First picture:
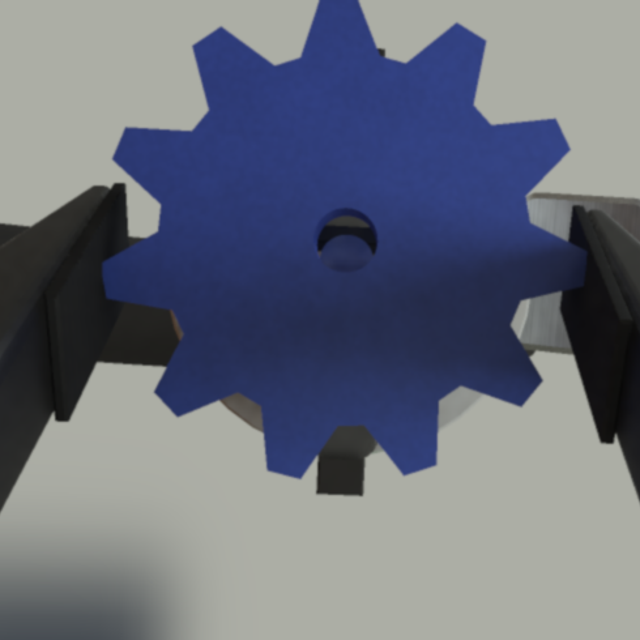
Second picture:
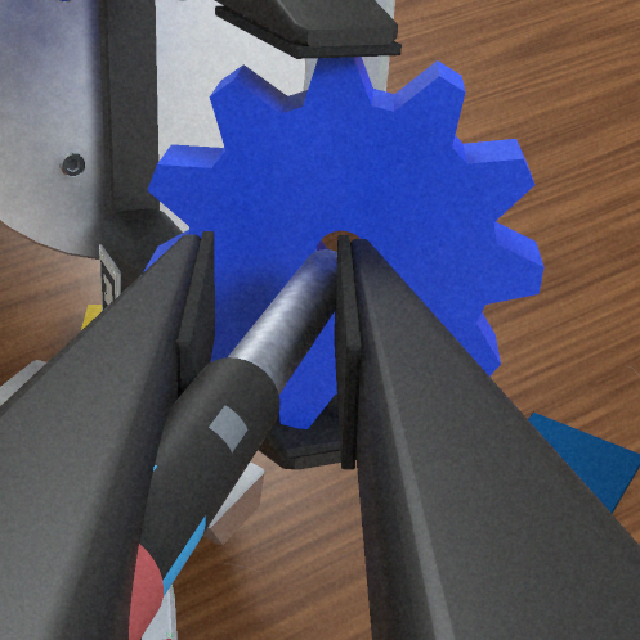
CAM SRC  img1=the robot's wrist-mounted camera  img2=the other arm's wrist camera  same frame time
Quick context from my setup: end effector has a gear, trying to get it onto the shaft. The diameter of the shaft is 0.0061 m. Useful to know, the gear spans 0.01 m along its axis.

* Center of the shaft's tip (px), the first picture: [346, 260]
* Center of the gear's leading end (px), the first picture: [346, 245]
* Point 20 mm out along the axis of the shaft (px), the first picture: [347, 211]
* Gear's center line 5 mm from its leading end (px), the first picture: [346, 243]
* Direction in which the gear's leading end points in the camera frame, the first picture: [-0.04, -0.03, 1.00]
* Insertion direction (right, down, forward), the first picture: [-0.06, 0.16, 0.98]
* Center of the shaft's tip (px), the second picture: [327, 274]
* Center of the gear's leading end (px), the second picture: [341, 256]
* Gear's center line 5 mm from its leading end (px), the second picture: [343, 242]
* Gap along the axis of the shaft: 6 mm
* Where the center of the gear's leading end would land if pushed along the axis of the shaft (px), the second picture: [328, 274]
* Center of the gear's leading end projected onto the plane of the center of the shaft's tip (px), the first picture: [346, 260]
